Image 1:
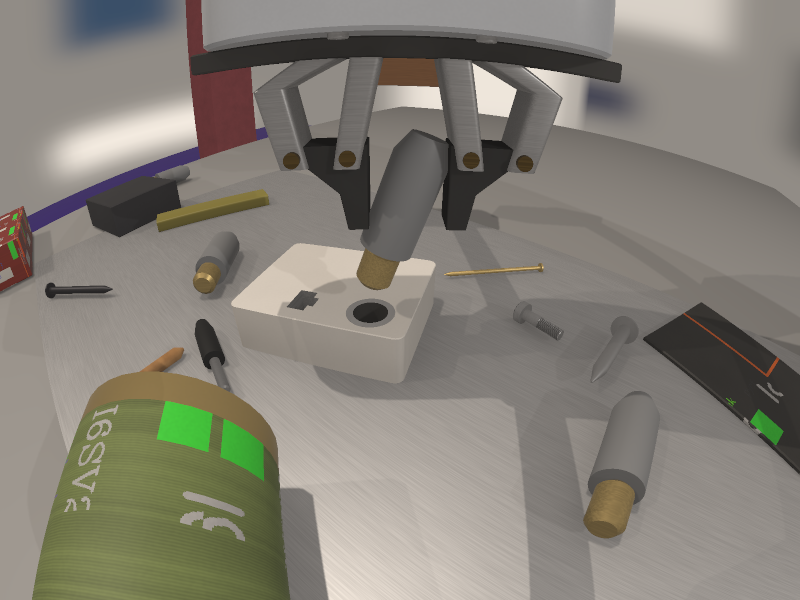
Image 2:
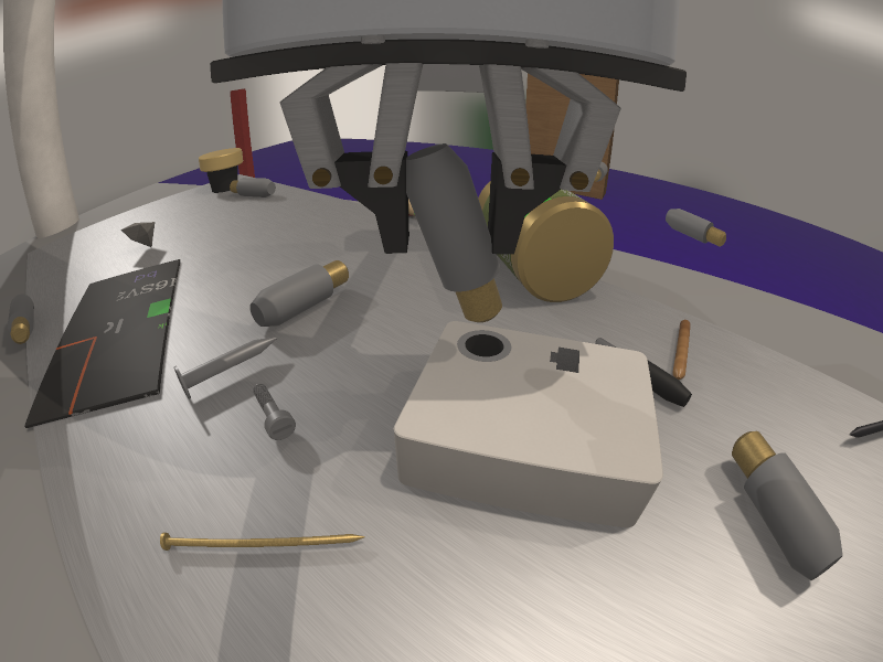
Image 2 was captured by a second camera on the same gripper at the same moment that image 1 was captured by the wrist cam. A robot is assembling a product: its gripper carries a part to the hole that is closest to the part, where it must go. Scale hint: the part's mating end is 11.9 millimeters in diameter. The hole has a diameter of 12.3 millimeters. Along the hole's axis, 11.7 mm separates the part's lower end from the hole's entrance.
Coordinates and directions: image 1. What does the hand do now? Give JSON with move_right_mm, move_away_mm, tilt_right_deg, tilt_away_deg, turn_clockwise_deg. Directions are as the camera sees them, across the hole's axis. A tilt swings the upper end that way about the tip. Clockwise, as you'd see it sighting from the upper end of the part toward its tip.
{"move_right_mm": -0.8, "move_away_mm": -0.4, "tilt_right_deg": -20, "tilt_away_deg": 1, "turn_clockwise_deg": 0}

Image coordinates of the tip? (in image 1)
(371,282)

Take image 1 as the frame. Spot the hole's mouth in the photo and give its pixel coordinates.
(370,312)

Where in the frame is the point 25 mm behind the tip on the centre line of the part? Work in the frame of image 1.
(398,215)

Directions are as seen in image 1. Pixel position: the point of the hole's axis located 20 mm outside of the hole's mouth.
(368,261)

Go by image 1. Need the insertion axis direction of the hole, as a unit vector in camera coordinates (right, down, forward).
[-0.01, 0.83, 0.55]

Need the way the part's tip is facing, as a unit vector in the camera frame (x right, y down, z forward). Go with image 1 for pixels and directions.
[-0.35, 0.79, 0.51]

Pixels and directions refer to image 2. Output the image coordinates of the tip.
(484,314)

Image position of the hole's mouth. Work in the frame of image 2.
(484,345)

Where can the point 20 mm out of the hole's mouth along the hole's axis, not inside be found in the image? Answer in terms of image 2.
(488,289)

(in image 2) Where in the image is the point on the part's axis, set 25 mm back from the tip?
(459,240)

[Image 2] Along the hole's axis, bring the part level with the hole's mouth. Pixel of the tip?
(482,346)

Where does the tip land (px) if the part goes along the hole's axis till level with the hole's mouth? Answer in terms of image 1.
(372,311)
